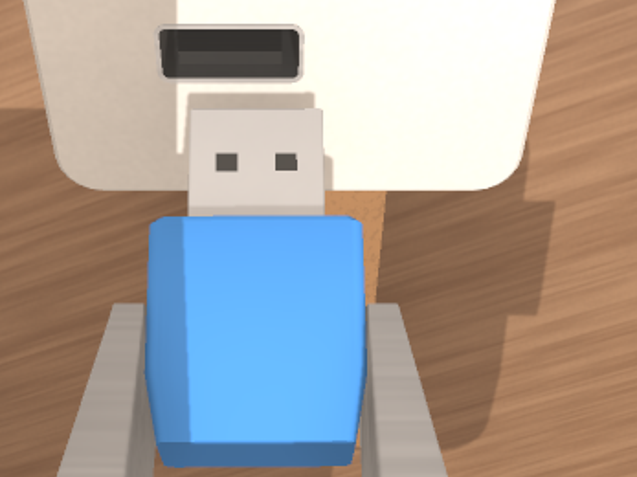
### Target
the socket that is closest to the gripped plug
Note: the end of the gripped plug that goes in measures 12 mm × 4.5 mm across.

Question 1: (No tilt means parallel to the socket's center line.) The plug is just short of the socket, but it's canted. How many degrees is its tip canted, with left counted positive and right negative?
+2°
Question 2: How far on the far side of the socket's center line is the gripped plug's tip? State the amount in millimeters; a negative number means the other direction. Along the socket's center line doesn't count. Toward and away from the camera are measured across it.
3.7
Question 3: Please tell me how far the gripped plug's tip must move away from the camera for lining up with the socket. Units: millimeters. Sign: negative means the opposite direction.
-3.7
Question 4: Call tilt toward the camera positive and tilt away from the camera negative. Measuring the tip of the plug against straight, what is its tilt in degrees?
+20°
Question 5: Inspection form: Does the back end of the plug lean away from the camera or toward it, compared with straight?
The back end leans 20° away from the camera.
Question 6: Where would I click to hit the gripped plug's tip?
[256, 120]
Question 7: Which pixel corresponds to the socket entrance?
[229, 54]
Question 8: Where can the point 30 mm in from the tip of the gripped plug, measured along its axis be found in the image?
[256, 431]
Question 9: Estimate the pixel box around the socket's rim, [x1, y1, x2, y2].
[158, 28, 299, 78]
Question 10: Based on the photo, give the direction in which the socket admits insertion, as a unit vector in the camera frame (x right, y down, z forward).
[0.00, -0.79, 0.62]
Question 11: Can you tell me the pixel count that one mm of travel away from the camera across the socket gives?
9.5
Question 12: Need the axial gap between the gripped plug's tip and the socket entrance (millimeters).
4.7 mm
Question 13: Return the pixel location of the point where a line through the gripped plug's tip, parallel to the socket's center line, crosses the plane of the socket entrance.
[257, 90]
